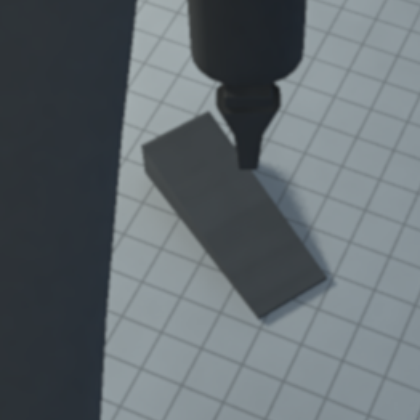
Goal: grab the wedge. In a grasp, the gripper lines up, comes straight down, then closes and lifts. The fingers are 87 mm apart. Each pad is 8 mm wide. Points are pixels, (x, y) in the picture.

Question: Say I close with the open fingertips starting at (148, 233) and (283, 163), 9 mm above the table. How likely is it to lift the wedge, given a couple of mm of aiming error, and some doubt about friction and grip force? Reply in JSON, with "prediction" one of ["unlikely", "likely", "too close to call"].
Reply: {"prediction": "likely"}
